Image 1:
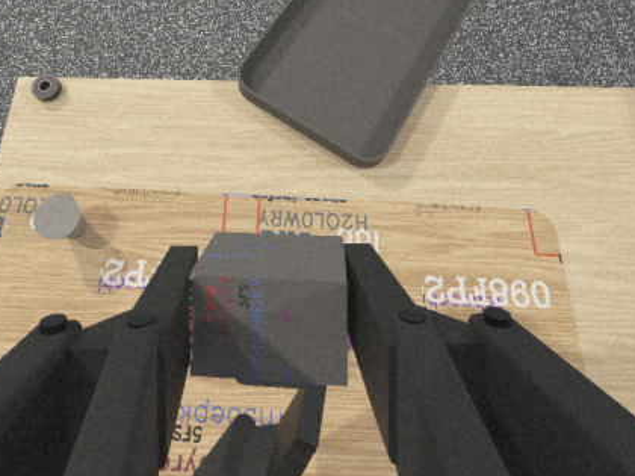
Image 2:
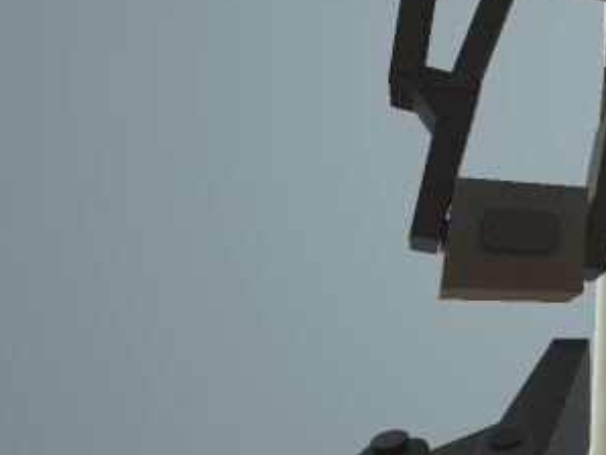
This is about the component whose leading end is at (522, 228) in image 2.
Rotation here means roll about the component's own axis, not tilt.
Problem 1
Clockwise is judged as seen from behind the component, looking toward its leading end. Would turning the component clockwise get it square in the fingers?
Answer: No
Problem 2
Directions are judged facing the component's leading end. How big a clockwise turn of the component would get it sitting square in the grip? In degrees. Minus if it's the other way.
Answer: 8
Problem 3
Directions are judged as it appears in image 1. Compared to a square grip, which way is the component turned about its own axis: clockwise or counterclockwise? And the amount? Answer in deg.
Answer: 8° clockwise
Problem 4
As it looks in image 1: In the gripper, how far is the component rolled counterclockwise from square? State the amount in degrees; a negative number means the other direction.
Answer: -8
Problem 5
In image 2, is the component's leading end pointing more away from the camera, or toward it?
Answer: Toward
